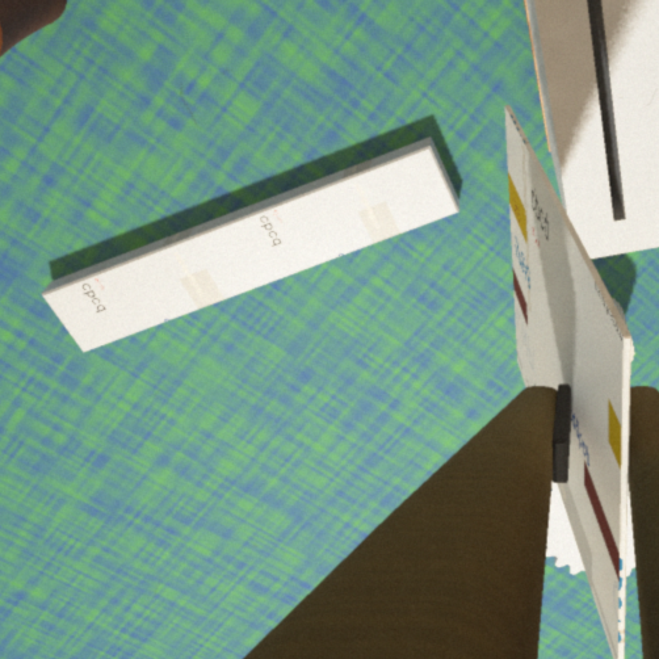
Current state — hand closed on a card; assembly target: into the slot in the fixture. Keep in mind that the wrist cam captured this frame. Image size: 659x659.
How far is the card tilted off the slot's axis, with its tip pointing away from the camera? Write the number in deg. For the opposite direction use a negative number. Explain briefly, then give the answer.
If it were straight, the card would be seen about 32° from end-on
It's seen about 26° from end-on
Its back end leans 32 - 26 = 6° closer to the camera, so its tip points farther from the camera
Answer: 6
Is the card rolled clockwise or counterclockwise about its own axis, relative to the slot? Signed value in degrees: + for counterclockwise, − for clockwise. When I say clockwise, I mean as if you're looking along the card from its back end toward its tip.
-8
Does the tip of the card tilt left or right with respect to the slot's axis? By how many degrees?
7° left
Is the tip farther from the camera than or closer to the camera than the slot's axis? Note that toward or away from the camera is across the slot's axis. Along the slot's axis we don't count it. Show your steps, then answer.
Tip at (513, 242), slot at (606, 101)
Gap along the axis ≈ 21.0 mm
Pushed straight in, it lands at (506, 188)
Its miss has a component of 62.0 px farther from the camera
Scale that way ≈ 4.43 px/mm
Offset = 62.0 / 4.43 = 14.0 mm
Answer: Farther
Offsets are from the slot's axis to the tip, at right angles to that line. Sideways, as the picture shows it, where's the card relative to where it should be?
Too far left
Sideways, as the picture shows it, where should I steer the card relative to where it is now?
Further right
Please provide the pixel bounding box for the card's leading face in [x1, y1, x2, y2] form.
[504, 112, 521, 354]
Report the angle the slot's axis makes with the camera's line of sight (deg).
26
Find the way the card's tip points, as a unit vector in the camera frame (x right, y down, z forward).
[-0.22, -0.53, 0.82]
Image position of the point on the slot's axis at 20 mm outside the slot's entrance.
(621, 147)
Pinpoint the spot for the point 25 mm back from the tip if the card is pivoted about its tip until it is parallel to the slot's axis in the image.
(524, 317)
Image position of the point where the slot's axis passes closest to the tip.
(622, 150)
